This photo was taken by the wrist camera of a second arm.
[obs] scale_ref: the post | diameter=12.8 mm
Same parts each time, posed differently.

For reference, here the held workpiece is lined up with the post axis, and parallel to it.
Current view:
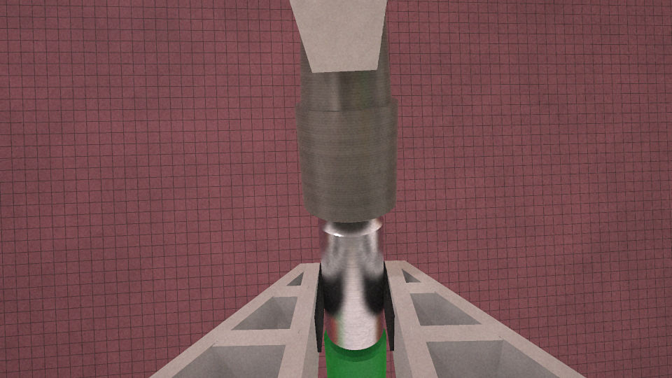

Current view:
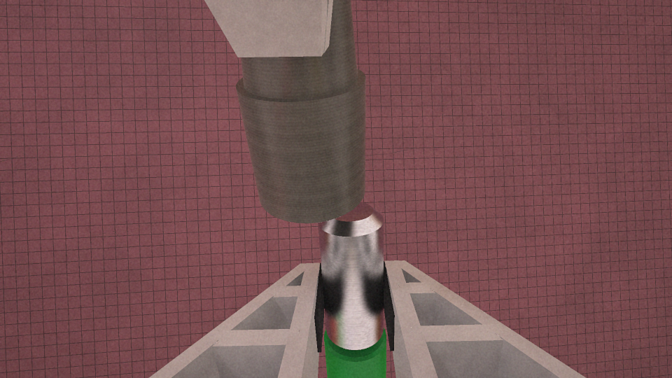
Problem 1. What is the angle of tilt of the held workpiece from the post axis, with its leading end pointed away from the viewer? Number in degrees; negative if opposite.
11.6

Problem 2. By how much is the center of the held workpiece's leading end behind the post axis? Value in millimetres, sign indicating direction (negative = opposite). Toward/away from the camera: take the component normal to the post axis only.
-6.5

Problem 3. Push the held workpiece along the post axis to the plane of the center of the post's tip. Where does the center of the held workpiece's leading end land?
(315, 229)

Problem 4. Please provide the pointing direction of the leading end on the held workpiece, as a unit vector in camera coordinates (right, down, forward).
[0.05, 0.83, 0.56]

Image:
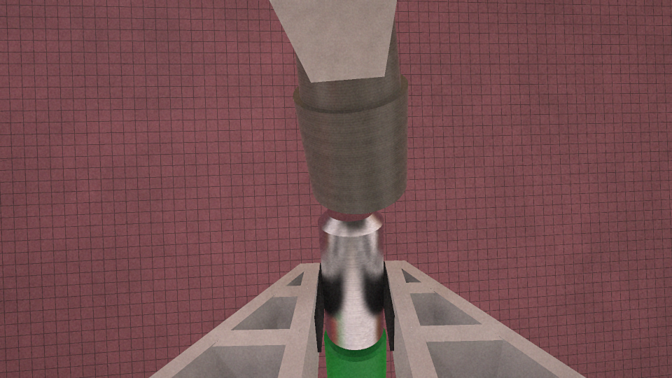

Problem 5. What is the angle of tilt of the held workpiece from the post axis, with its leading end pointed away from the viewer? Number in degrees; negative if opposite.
15.6

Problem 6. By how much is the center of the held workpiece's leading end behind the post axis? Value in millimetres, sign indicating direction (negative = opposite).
-0.1

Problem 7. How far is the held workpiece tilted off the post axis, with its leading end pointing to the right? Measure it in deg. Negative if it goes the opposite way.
3.4

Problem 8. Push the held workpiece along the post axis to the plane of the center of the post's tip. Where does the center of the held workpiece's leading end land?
(359, 210)

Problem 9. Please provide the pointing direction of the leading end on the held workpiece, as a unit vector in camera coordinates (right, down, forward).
[0.12, 0.78, 0.61]

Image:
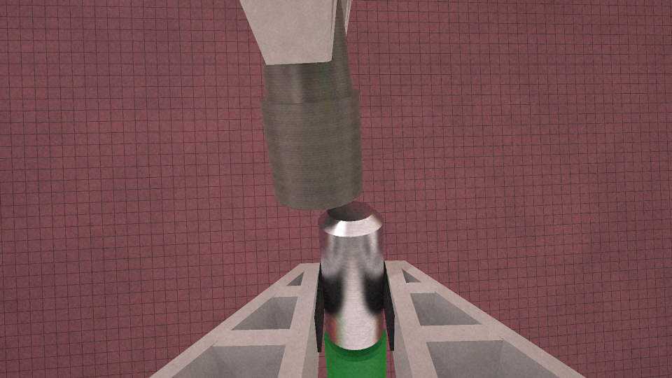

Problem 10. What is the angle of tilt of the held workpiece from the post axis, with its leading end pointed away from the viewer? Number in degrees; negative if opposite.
1.1

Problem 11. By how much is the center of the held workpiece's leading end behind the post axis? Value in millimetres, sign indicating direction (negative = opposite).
3.3

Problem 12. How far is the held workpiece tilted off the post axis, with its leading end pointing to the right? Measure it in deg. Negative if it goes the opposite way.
1.3

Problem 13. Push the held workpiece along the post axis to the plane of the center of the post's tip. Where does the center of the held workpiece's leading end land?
(320, 205)

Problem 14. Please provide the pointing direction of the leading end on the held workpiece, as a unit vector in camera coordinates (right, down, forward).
[0.07, 0.91, 0.40]

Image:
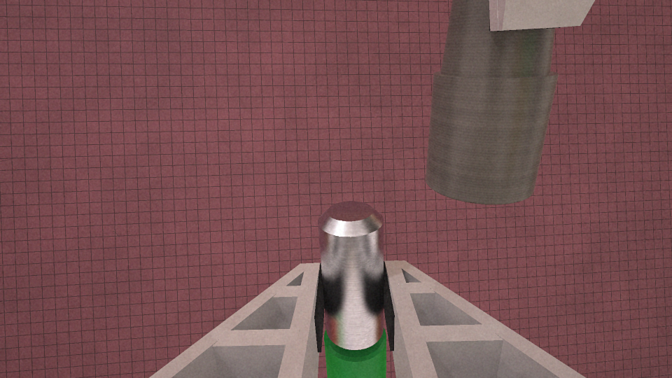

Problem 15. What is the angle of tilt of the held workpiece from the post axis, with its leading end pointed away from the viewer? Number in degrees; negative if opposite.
-0.1

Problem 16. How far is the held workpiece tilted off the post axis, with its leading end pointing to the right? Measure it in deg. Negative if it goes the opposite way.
-1.3

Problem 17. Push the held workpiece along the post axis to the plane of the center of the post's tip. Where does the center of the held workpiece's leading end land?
(473, 213)

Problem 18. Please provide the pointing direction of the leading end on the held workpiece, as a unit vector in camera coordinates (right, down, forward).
[0.03, 0.92, 0.39]

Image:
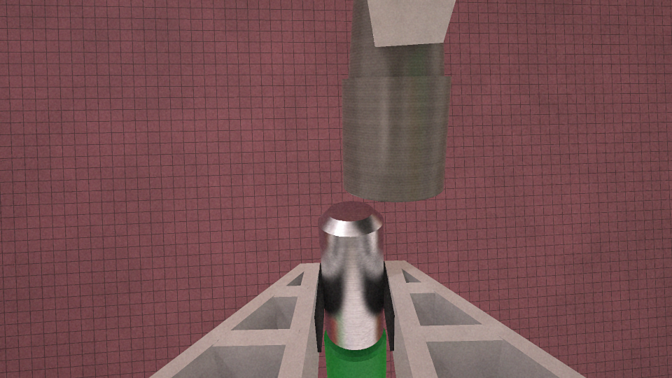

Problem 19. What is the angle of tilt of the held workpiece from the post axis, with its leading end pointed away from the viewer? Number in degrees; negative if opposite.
-6.1

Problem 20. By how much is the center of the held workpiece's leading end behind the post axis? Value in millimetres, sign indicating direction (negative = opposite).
-2.0

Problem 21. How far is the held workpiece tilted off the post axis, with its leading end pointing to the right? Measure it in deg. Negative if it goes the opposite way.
-1.2

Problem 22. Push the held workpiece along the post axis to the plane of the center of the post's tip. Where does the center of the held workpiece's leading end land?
(391, 215)

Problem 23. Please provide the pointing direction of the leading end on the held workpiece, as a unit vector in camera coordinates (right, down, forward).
[0.02, 0.96, 0.29]

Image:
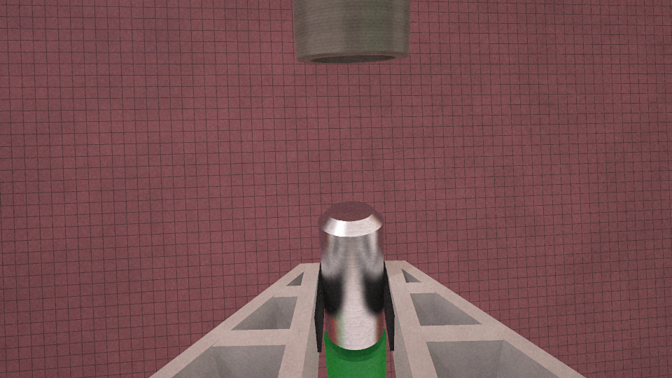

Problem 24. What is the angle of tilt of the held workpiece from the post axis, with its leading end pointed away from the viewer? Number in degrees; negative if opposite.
-6.7

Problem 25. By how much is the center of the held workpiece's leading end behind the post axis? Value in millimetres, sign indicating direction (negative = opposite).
-2.2

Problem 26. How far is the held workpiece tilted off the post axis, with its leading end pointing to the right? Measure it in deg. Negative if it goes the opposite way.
-0.8

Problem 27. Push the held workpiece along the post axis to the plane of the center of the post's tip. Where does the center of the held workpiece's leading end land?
(357, 215)

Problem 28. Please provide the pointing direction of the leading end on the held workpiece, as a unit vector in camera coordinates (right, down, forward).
[0.03, 0.96, 0.28]

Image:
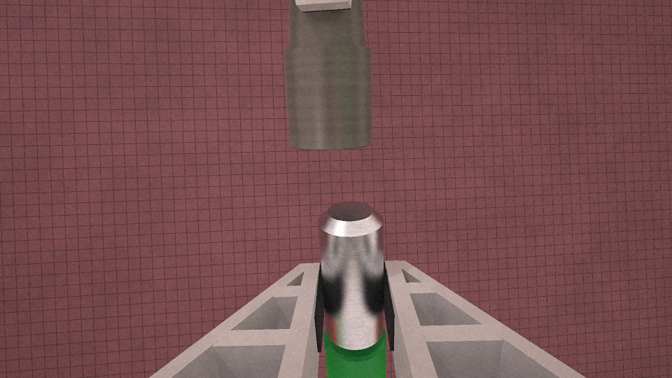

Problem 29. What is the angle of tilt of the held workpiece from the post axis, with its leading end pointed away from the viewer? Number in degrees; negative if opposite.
-8.0

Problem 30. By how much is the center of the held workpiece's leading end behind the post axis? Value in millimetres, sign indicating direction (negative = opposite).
11.6

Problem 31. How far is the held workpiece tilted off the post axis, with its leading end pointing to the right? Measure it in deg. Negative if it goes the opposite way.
-1.0

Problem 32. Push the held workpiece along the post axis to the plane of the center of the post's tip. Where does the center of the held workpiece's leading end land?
(333, 188)

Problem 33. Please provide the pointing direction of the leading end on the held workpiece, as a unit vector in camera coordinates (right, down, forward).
[0.03, 0.97, 0.25]
